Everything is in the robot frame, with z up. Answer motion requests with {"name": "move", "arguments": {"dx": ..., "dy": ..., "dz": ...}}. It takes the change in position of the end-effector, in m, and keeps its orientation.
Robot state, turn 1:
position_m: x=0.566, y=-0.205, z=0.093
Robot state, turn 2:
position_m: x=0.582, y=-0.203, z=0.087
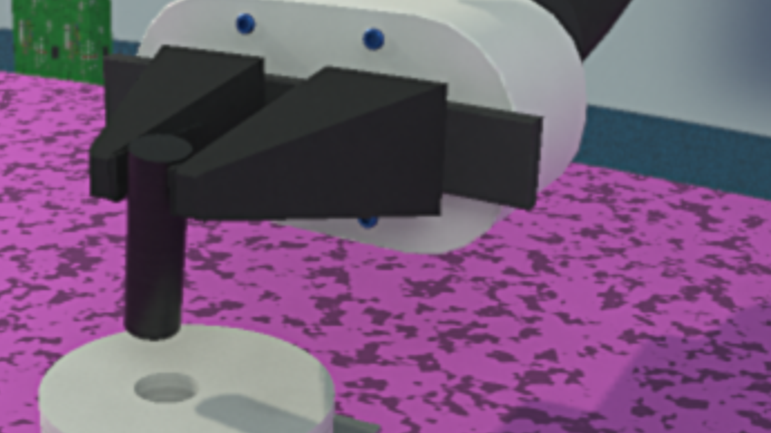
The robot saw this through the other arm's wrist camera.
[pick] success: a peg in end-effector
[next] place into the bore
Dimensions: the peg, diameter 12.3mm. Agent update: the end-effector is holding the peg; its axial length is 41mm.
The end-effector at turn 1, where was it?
x=0.566, y=-0.205, z=0.093
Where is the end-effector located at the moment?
x=0.582, y=-0.203, z=0.087
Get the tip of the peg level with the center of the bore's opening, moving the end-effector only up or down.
{"name": "move", "arguments": {"dx": 0.000, "dy": 0.000, "dz": -0.014}}
